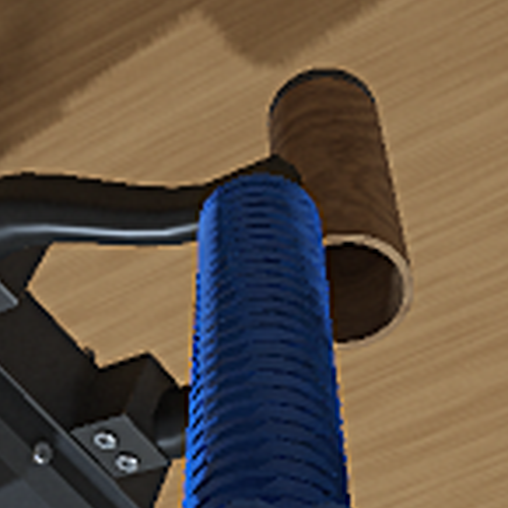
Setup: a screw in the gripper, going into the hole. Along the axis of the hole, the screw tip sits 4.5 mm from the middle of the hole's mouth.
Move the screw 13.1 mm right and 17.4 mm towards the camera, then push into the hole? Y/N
No. That move goes the wrong way. Shift the screw 13.1 mm right and 17.4 mm away from the camera. Then guide it straight in.
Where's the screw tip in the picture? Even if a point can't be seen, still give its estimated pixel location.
(260, 225)
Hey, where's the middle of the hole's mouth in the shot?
(344, 294)
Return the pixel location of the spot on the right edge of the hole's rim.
(404, 289)
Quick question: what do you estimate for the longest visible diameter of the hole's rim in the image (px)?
120
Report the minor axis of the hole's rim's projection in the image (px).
99
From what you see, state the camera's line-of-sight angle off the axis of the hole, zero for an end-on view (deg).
34
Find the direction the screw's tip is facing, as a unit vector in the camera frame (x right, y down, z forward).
[0.01, -0.61, 0.79]
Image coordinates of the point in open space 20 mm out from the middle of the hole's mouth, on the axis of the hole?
(353, 363)
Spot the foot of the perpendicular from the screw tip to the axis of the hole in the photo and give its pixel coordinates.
(346, 308)
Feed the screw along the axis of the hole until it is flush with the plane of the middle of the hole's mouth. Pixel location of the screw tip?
(259, 212)
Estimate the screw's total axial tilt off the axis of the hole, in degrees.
0
